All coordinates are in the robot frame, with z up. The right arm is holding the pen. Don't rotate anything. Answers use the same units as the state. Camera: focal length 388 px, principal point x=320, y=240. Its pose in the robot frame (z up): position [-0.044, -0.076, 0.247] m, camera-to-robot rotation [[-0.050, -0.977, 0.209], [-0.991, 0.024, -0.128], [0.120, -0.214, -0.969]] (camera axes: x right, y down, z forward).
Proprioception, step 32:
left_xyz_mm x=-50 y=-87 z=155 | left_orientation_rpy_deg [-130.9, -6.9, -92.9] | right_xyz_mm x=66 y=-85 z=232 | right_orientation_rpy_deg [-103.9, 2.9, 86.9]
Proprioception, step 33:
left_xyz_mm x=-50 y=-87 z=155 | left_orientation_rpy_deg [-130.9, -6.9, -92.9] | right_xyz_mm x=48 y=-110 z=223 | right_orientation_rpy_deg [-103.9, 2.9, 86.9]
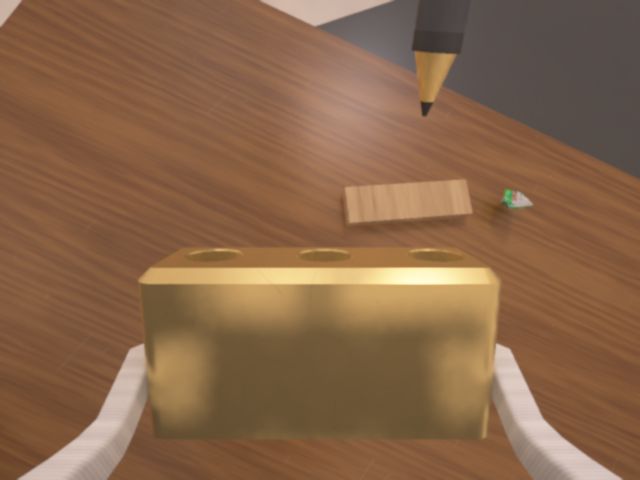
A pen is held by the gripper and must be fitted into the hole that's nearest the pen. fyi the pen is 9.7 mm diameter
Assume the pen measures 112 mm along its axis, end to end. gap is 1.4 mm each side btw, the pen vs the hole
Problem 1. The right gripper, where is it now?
x=48 y=-110 z=223

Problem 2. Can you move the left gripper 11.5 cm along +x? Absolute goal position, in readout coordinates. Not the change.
x=65 y=-87 z=155

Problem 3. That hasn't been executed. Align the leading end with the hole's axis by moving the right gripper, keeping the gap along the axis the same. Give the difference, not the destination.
x=-1 y=-4 z=1

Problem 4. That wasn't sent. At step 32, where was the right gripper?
x=66 y=-85 z=232
